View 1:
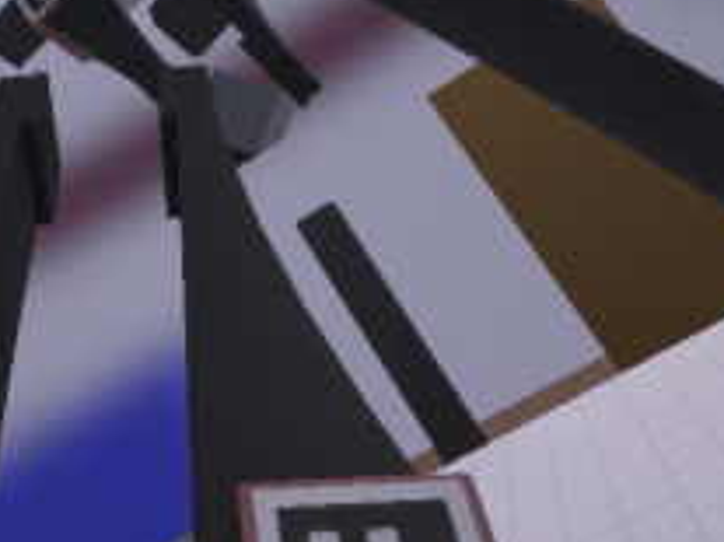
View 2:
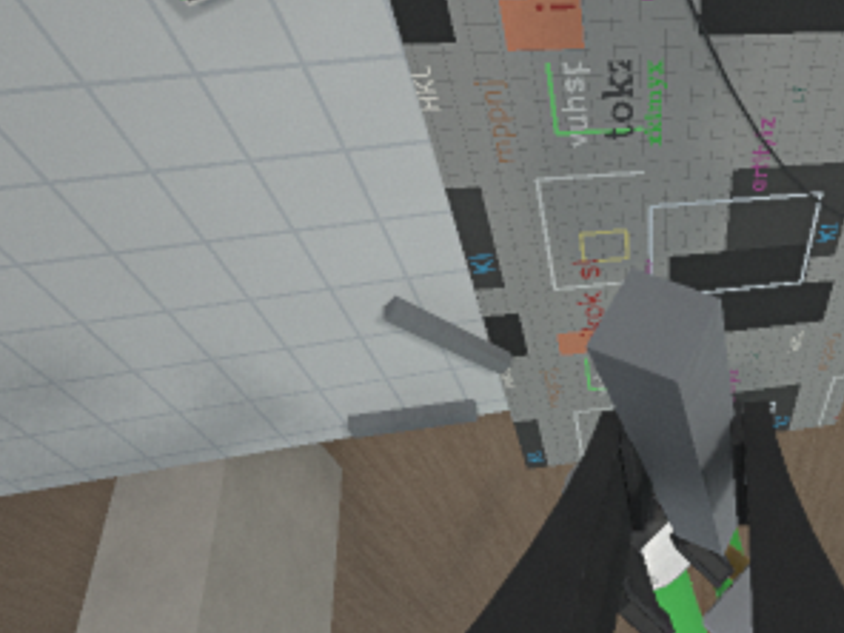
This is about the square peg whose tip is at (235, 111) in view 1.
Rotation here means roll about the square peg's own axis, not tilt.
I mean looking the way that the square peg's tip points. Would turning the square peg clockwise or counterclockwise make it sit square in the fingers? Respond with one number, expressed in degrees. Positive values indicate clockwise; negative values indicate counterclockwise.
-26

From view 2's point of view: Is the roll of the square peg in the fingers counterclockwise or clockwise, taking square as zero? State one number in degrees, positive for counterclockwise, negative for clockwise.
-26

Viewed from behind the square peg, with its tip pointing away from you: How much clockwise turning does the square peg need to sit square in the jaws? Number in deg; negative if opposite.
-26
